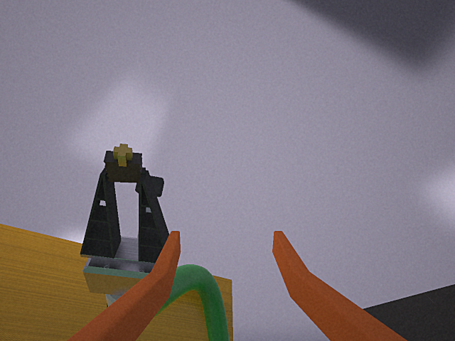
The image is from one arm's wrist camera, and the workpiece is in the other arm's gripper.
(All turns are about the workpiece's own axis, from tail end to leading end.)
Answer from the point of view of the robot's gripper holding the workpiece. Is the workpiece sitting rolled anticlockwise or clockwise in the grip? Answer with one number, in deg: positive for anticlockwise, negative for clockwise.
-10
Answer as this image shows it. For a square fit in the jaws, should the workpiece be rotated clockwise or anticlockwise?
Clockwise
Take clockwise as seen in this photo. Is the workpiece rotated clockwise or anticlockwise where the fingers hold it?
Anticlockwise
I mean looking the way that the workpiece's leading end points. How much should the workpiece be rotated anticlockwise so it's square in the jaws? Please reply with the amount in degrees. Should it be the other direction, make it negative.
+10
